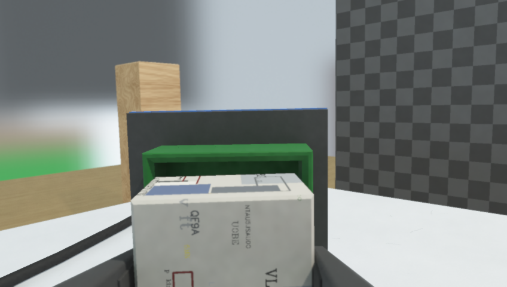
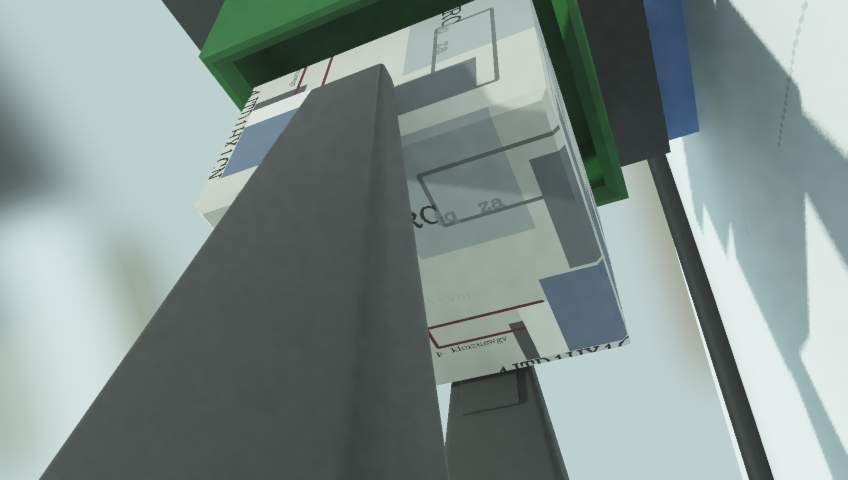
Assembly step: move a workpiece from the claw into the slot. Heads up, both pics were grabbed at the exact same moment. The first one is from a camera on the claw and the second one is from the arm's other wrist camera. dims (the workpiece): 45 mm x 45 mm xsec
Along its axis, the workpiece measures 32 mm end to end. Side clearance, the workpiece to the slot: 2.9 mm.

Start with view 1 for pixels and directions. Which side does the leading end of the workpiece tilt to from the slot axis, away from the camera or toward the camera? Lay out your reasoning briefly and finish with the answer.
If it were straight, the workpiece would be seen about 21° from end-on
It's seen about 20° from end-on
Its back end leans 21 - 20 = 1° toward the camera, so its leading end points away from the camera
Answer: Away

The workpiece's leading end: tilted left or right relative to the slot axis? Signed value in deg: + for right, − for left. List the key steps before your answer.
Leading end at [227, 241]
30 mm back along its center line: [225, 283]
If it were straight, that would be at [215, 284]
The difference has a component of 10.2 px right
At about 3.94 px/mm, that's 10.2 / 3.94 = 2.6 mm
Its back end leans asin(2.6 / 30) = 5° that way, so its leading end points left
Answer: -5
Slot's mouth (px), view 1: [228, 235]
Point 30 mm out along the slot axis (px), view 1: [217, 274]
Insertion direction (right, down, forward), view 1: [0.04, -0.10, 0.99]
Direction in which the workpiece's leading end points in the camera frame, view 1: [-0.06, -0.10, 0.99]
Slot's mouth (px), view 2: [435, 135]
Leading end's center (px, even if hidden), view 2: [438, 151]
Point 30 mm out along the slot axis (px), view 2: [436, 264]
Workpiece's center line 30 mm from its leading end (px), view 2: [431, 276]
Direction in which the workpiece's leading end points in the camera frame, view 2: [0.04, -0.67, 0.74]
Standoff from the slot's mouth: 4.6 mm
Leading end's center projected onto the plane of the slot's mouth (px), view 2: [437, 135]
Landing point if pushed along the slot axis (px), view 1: [228, 236]

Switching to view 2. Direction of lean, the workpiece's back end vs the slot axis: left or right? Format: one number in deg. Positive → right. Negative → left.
-2
